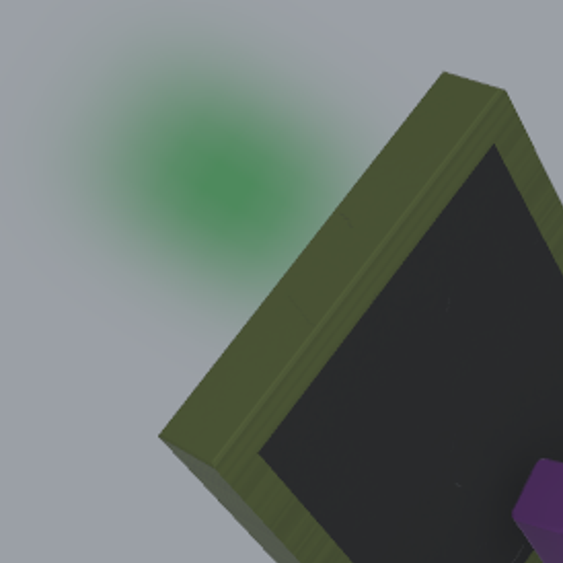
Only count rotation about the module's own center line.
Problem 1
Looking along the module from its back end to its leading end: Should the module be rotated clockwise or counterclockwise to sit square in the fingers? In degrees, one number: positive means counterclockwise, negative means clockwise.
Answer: -10
